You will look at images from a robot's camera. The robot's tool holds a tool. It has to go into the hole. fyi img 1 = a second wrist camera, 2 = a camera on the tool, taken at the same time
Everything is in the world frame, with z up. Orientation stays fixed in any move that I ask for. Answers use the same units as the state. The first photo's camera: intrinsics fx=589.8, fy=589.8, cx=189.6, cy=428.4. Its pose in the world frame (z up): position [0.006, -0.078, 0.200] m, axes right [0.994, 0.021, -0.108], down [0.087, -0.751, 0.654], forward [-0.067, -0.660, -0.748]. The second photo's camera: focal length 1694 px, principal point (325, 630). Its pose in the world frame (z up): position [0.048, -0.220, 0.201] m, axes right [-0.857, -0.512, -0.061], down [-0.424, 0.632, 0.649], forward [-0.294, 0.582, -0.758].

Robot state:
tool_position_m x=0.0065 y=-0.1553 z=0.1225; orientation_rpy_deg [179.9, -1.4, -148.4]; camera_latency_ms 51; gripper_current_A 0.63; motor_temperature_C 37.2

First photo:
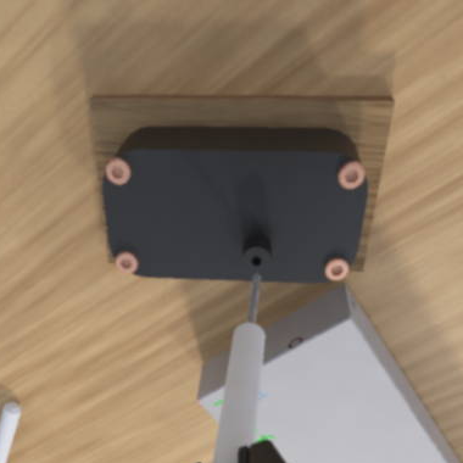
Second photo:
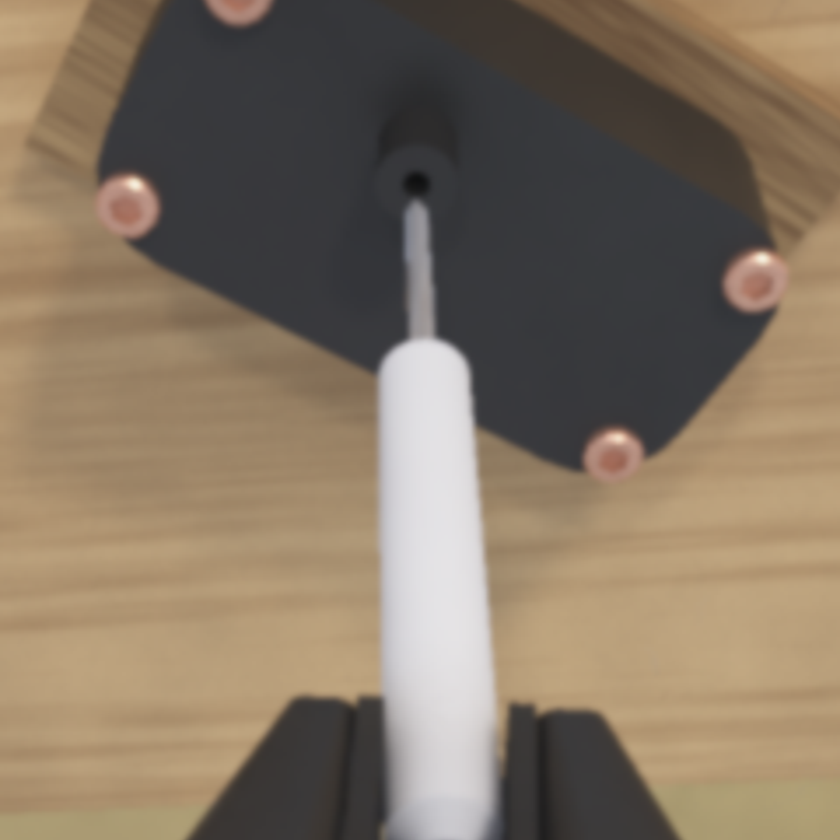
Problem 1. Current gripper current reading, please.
0.63 A
